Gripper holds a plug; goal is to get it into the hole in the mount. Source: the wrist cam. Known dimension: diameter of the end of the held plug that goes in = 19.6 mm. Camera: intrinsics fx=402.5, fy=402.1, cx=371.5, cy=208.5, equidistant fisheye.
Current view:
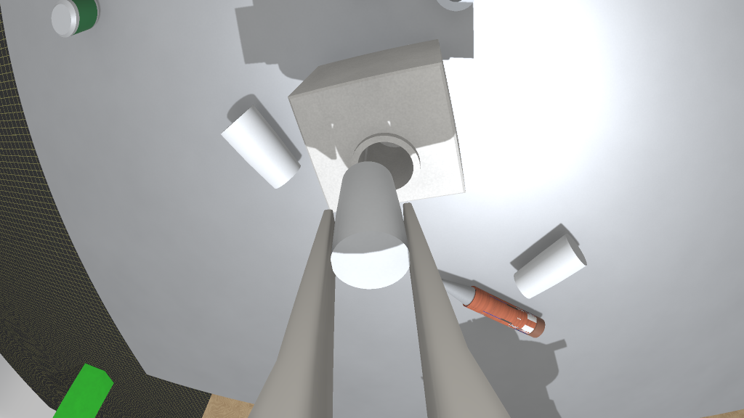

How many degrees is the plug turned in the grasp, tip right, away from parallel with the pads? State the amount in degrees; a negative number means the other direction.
0.0

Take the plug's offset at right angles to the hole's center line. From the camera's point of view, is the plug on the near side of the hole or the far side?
The far side.

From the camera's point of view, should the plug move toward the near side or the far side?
Toward the near side.

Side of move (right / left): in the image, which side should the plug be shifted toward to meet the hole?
Right

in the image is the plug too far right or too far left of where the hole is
too far left
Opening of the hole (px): (385, 167)
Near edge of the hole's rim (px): (391, 142)
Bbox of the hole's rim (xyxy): [357, 141, 413, 191]
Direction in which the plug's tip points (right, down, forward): [-0.03, -0.59, 0.81]
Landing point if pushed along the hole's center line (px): (371, 167)
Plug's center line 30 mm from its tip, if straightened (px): (352, 239)
